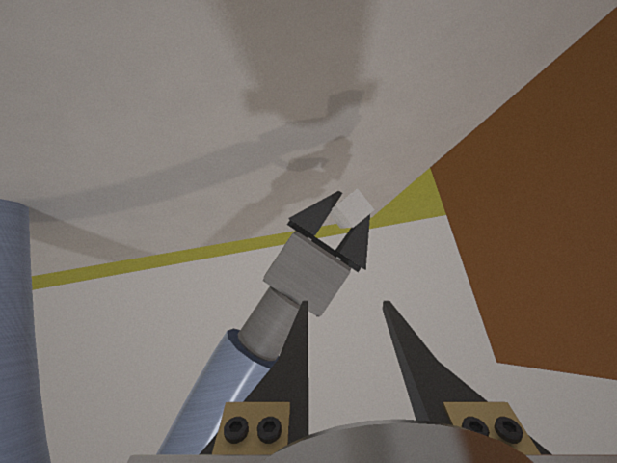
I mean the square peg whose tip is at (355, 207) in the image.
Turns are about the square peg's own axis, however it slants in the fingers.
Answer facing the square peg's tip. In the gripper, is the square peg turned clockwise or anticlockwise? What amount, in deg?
clockwise, 17°
